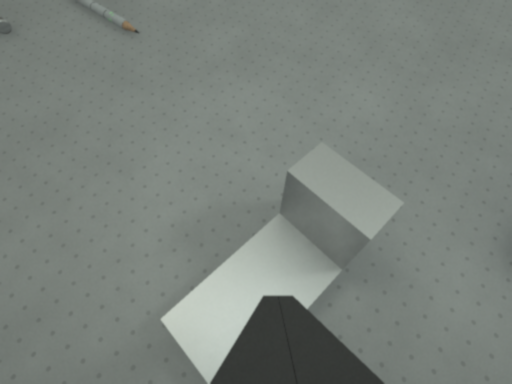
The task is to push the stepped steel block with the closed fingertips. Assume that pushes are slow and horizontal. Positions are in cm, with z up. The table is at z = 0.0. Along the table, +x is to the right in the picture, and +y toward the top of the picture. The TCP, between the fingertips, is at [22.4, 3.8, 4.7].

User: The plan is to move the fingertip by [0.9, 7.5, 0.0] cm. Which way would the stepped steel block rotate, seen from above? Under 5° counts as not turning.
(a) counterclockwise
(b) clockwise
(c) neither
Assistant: b

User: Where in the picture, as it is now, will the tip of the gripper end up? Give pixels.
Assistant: [290, 150]

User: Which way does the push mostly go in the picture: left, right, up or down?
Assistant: up

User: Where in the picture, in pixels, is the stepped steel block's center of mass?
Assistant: [297, 250]

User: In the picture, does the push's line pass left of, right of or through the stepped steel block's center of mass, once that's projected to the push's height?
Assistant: Left of it
